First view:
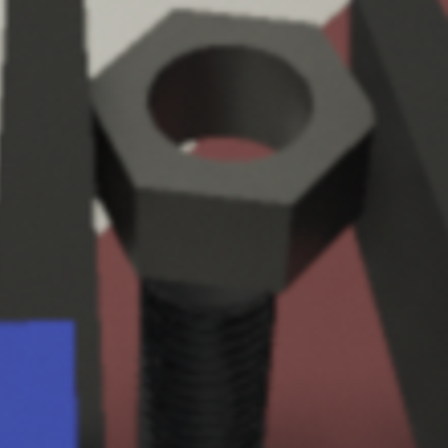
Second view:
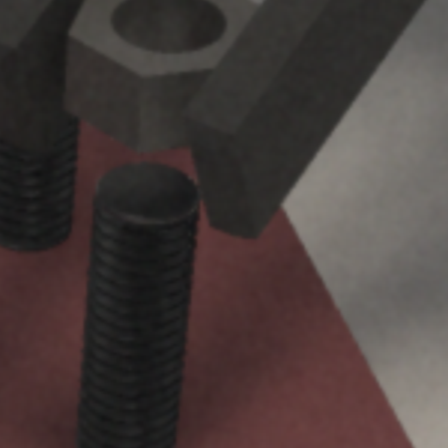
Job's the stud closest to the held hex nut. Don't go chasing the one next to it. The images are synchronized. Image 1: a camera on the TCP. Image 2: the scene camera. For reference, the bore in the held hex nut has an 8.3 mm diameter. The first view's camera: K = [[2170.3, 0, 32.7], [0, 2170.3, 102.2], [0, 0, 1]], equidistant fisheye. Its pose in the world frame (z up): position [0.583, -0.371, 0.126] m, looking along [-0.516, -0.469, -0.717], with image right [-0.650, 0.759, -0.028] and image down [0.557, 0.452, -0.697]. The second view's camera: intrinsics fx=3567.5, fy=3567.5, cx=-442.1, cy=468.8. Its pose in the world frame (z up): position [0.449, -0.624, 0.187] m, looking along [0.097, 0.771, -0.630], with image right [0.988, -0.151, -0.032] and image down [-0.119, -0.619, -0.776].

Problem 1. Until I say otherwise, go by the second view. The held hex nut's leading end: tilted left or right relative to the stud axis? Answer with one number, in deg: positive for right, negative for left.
1

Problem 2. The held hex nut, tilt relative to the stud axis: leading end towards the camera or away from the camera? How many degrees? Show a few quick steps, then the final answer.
If it were straight, the held hex nut would be seen about 57° from end-on
It's seen about 56° from end-on
Its rear end leans 57 - 56 = 1° towards the camera, so its leading end points away from the camera
=> Away, 1 deg

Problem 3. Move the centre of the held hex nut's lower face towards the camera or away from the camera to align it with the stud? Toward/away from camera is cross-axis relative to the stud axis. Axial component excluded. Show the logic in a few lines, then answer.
The second view: leading end at (162, 100), stud at (147, 189)
The first view: leading end at (225, 195), stud at (210, 253)
Let g be the gap along the axis, d the offset away from the second view's camera, and s the offset to the right in the second view
s ≈ 0.5 mm
In the second view it looks 6.5 mm out along the axis: 0.83 g + 0.56 d = 6.5
In the first view it looks 3.0 mm out along the axis: 0.65 g - 0.62 d - 0.45 s = 3.0
Solving: g = 6.6 mm, d = 1.8 mm
=> Towards
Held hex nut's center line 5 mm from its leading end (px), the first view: (229, 126)
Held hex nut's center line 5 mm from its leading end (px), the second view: (167, 42)
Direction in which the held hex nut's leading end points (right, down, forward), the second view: [0.05, 0.76, 0.64]
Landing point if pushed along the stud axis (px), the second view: (155, 176)
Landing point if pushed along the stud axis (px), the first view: (220, 278)
